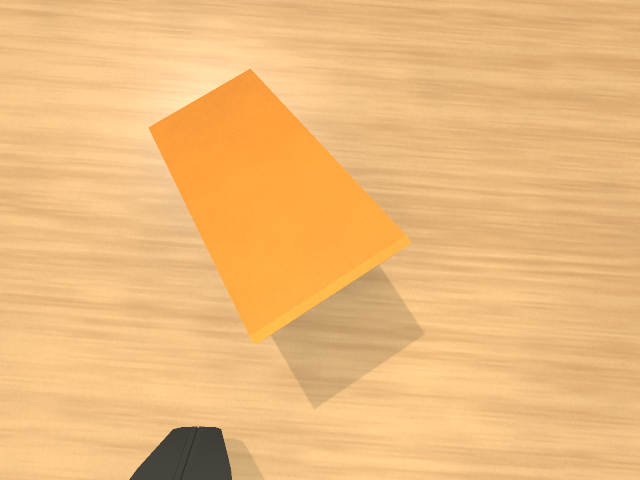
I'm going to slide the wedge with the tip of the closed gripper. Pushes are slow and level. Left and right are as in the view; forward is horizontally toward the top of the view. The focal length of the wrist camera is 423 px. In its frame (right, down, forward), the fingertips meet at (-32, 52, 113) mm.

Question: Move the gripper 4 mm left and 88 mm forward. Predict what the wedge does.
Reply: It slides, and turns clockwise by about 20° (seen from above).

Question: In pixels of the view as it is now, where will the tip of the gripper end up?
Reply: (200, 122)

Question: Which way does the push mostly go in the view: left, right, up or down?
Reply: up

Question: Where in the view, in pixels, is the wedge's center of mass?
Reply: (277, 214)

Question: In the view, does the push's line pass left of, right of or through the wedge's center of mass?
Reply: Left of it
